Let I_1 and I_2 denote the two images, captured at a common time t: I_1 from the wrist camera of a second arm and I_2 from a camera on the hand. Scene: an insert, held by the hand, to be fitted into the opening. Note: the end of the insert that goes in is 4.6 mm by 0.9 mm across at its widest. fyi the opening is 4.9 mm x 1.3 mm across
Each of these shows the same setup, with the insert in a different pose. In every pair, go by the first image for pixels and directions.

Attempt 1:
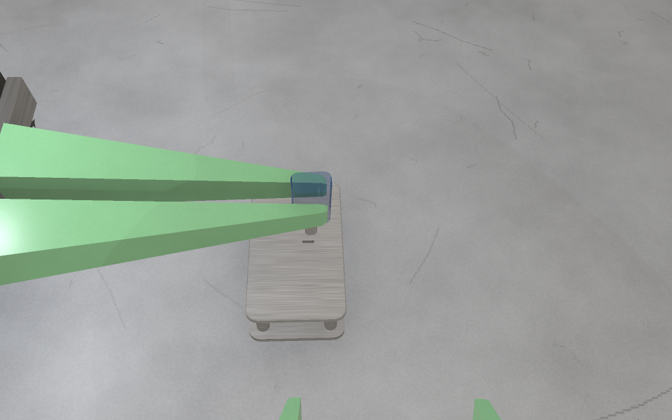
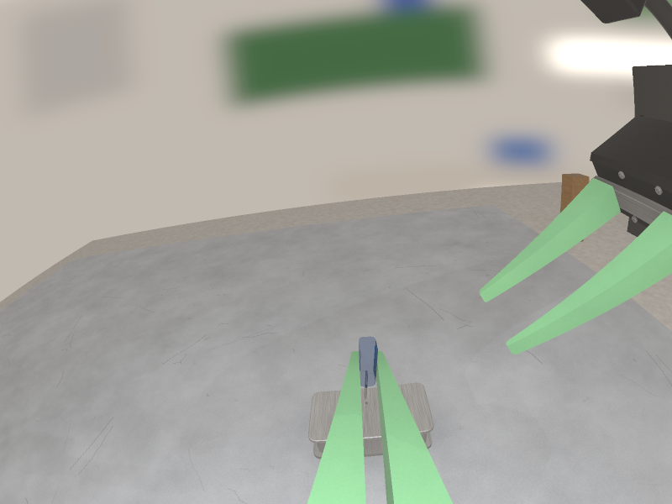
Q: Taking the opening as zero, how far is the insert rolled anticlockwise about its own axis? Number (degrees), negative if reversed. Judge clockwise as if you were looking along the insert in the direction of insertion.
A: 2.9
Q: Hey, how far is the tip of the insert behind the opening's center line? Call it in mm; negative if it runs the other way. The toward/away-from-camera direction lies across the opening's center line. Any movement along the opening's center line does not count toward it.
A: 0.3
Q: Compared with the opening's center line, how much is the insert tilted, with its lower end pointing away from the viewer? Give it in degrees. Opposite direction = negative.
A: 6.7
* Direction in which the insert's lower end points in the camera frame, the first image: [-0.04, 0.51, 0.86]

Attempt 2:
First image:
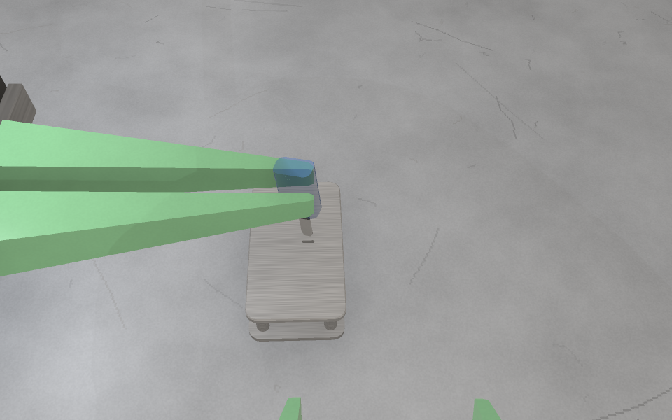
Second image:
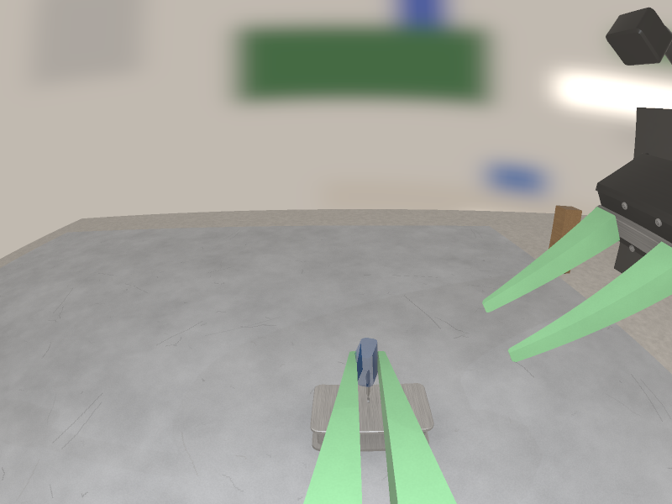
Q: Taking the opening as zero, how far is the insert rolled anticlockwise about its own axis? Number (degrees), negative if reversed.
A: -19.5
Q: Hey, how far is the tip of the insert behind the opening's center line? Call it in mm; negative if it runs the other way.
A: 0.0
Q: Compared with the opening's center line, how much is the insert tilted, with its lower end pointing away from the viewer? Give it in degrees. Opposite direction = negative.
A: -4.8
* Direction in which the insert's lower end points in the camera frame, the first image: [0.10, 0.66, 0.74]
